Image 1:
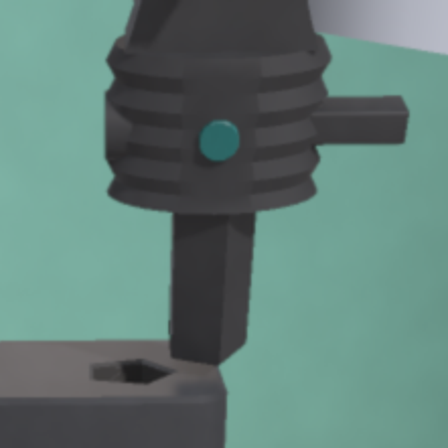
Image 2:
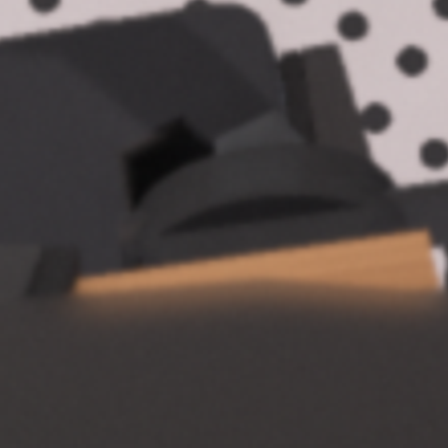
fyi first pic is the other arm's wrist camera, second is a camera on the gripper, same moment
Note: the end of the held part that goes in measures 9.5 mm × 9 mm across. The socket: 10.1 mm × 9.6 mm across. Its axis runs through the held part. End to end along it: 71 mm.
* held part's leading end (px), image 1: (203, 345)
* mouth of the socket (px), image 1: (129, 371)
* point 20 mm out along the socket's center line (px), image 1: (130, 196)
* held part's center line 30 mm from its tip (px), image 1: (216, 87)
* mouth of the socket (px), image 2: (173, 178)
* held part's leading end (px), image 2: (265, 162)
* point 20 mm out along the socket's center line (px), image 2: (156, 169)
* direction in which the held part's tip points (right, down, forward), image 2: [-0.01, -0.28, 0.96]
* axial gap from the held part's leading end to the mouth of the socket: 0.0030 m
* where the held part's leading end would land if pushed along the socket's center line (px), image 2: (266, 163)
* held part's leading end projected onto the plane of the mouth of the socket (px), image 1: (202, 370)
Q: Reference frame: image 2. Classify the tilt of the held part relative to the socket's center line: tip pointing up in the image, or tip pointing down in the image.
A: up
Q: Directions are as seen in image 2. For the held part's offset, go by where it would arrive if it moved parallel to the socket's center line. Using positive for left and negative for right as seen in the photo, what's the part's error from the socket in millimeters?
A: -8.6 mm
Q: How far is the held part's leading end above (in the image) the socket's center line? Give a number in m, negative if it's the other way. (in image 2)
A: 0.0013
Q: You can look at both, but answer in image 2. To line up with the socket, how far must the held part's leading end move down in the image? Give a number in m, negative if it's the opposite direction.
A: 0.0013
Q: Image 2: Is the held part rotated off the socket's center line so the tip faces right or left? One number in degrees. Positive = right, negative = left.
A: -2
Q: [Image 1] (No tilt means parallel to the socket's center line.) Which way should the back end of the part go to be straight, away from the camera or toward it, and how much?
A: Away from the camera, 16 degrees.
